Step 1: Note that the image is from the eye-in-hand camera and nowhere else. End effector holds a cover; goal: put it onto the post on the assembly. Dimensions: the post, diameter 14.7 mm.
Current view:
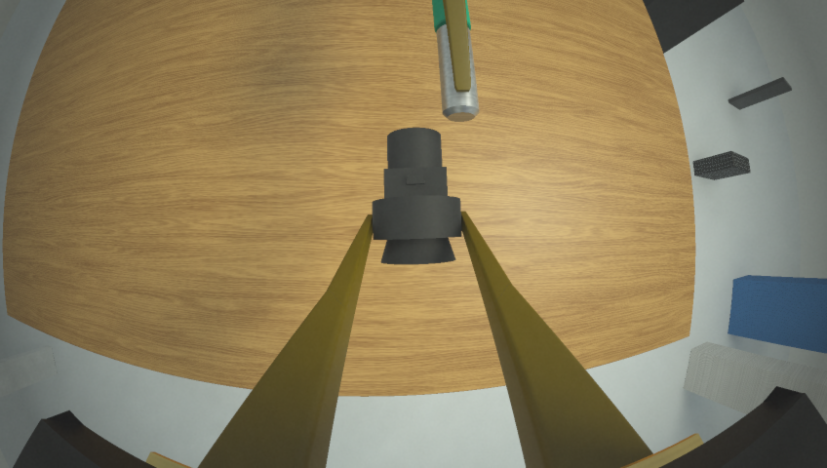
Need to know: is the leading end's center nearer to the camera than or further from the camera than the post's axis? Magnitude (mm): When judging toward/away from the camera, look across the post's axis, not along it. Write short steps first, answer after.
Leading end at (413, 136), post at (461, 117)
Gap along the axis ≈ 1.7 mm
Pushed straight on, it lands at (413, 132)
Its miss has a component of 13.0 px further from the camera
Scale that way ≈ 0.8 px/mm
Offset = 13.0 / 0.8 = 16.2 mm
=> further, 16.2 mm
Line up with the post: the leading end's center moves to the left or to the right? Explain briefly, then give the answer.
Leading end at (413, 136), post at (461, 117)
Gap along the axis ≈ 1.7 mm
Pushed straight on, it lands at (413, 132)
Its miss has a component of 48.2 px to the left
Scale that way ≈ 2.41 px/mm
Offset = 48.2 / 2.41 = 20.0 mm
=> right
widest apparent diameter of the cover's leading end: 54 px
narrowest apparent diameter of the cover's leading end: 16 px
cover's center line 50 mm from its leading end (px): (417, 250)
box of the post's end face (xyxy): [447, 112, 474, 121]
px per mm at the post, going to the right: 2.5
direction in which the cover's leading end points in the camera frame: [-0.04, -1.00, 0.02]
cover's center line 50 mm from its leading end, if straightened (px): (417, 250)
